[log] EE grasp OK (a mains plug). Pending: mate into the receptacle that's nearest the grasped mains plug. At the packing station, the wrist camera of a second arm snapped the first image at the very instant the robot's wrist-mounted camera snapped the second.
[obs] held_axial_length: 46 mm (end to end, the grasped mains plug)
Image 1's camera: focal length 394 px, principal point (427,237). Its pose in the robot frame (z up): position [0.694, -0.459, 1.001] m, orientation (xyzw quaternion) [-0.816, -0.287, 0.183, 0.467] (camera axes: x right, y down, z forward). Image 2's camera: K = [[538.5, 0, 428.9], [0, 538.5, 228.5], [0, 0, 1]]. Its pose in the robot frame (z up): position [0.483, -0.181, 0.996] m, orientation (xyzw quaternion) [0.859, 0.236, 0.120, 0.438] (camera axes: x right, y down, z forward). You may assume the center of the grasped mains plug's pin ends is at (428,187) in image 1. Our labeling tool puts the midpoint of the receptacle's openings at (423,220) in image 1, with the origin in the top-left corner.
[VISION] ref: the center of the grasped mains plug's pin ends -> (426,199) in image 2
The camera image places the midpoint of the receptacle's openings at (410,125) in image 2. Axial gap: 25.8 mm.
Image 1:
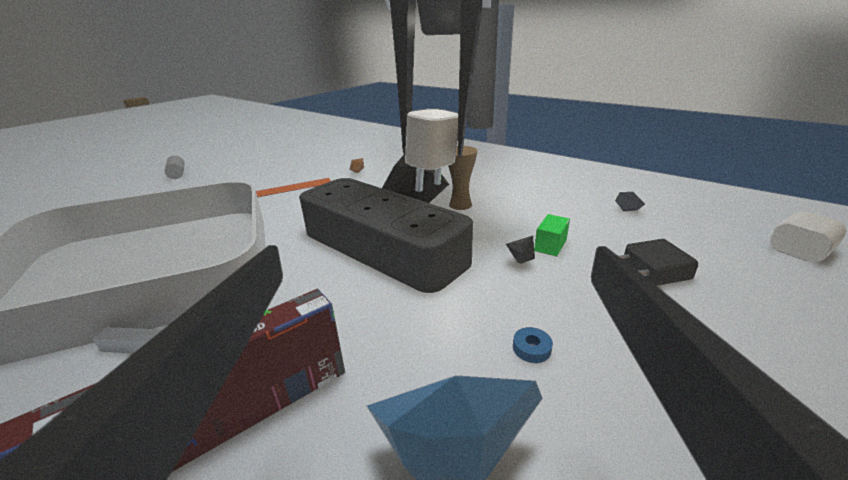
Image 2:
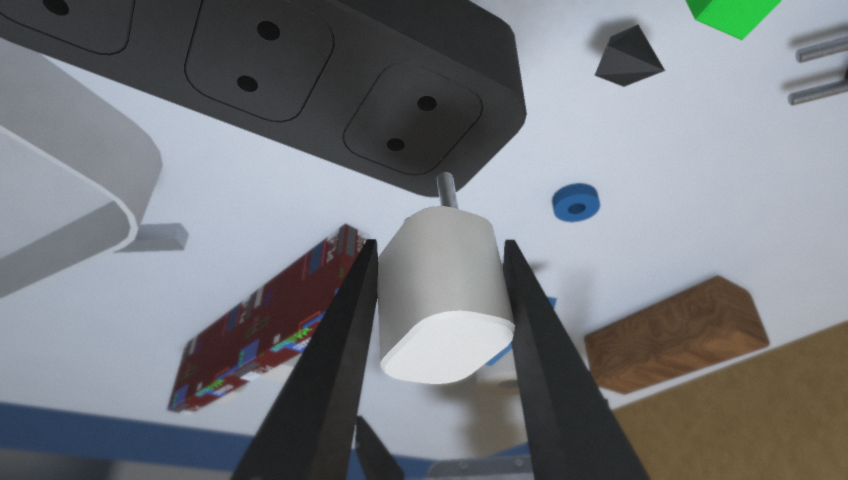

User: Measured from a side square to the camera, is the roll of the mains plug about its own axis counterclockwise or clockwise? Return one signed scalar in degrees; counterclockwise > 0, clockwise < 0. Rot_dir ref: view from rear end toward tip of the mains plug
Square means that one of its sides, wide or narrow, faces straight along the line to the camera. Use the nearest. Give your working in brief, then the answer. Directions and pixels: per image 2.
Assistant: Across its tip, its midline runs from (420,197) to (433,201)
Square to the camera, that would run from (419,200) to (434,198)
So it's rolled about 34° clockwise
Final answer: -34

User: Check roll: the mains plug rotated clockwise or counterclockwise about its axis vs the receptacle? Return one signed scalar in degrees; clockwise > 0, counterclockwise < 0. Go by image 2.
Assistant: -1

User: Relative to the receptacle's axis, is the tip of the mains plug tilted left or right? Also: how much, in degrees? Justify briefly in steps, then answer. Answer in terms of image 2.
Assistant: Tip at (426,199)
30 mm back along its center line: (439,292)
If it were straight, that would be at (426,297)
The difference has a component of 12.3 px right
At about 4.19 px/mm, that's 12.3 / 4.19 = 2.9 mm
Its rear end leans asin(2.9 / 30) = 6° that way, so its tip points left
Final answer: 6° left

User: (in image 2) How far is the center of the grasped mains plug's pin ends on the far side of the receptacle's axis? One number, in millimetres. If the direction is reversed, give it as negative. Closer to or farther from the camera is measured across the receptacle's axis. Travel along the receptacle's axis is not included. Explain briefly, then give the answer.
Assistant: Image 2: tip at (426,199), receptacle at (410,125)
Image 1: tip at (428,187), receptacle at (423,220)
Let g be the gap along the axis, d the offset away from image 2's camera, and s the offset to the right in image 2
s ≈ 5.0 mm
In image 2 it looks 19.8 mm out along the axis: 0.68 g + 0.73 d - 0.02 s = 19.8
In image 1 it looks 21.1 mm out along the axis: 0.89 g - 0.45 d - 0.1 s = 21.1
Solving: g = 25.9 mm, d = 3.2 mm
Final answer: 3.2

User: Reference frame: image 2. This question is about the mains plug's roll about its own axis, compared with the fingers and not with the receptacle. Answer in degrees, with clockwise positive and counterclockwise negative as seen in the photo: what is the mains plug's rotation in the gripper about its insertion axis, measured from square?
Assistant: +30°

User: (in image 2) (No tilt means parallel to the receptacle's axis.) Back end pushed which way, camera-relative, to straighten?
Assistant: Away from the camera.

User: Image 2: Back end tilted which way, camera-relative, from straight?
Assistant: Toward the camera.

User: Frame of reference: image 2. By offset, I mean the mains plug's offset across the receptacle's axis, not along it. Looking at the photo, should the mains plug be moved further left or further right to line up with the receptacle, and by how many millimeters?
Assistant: Further left, 5.0 mm

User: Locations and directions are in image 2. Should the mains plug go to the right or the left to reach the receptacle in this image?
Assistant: The left
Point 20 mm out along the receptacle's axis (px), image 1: (421,193)
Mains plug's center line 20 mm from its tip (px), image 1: (430,156)
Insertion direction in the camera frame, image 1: [0.03, 0.87, 0.50]
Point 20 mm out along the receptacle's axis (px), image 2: (409,175)
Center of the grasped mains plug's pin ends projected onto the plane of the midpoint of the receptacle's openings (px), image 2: (427,132)
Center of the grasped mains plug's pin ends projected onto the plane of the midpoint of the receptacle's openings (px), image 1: (429,223)

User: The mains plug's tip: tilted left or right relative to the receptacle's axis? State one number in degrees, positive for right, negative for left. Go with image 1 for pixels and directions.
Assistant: -6

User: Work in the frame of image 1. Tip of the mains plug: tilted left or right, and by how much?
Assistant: Left by 6°
